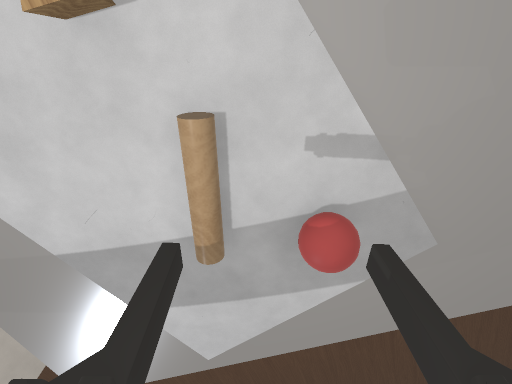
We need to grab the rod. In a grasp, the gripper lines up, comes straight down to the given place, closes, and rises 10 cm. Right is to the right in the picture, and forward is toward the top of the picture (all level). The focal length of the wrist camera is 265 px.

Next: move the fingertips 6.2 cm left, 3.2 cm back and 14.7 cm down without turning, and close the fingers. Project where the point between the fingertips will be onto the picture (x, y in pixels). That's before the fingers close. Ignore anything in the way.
[195, 176]

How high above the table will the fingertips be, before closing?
1.4 cm

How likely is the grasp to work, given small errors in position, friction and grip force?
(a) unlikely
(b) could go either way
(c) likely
c
